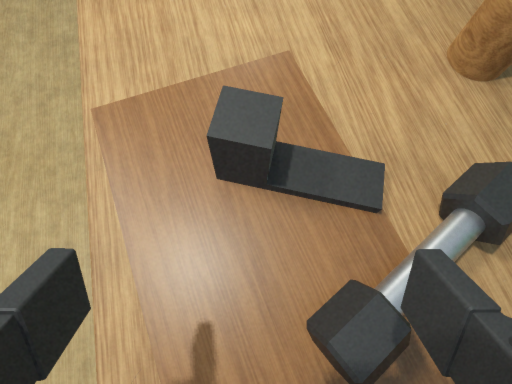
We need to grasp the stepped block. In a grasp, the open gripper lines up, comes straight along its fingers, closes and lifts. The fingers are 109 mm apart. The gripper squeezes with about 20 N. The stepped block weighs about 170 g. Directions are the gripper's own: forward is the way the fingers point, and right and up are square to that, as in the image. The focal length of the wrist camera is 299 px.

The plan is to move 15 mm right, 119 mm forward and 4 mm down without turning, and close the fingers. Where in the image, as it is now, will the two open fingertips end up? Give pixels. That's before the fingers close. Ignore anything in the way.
[192, 171] and [345, 172]

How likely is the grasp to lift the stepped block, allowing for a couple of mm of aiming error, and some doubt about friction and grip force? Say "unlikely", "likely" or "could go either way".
unlikely
